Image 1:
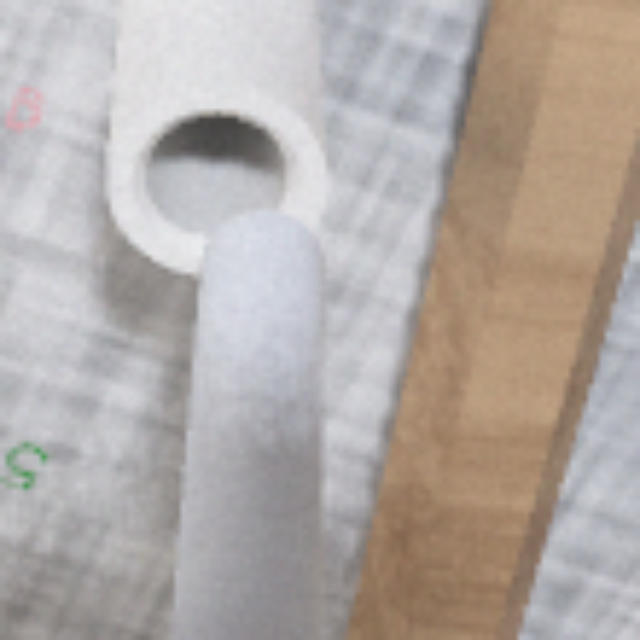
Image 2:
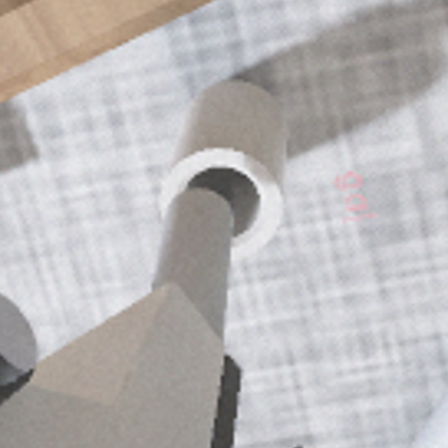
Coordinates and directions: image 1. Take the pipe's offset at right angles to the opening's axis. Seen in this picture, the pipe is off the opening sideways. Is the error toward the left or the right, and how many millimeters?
Toward the right, 3 mm
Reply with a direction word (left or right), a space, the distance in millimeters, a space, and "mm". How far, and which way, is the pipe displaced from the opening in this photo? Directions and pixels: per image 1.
right 3 mm
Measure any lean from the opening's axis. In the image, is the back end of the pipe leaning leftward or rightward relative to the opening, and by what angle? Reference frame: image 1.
Leftward, 2°
